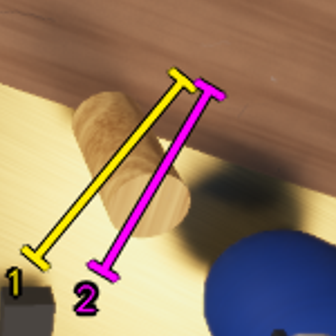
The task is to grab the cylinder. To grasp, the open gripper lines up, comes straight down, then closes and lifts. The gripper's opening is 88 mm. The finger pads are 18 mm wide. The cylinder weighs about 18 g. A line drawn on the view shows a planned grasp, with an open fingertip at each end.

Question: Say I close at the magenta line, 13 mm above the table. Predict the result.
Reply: A finger catches its edge, and pushes it aside.
